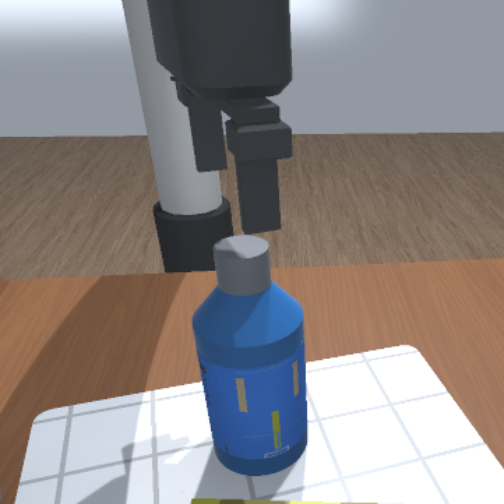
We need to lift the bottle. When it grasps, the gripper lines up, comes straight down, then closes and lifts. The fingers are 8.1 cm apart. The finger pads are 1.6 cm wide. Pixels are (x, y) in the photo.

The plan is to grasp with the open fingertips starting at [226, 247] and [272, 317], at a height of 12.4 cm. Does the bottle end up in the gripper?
Yes.
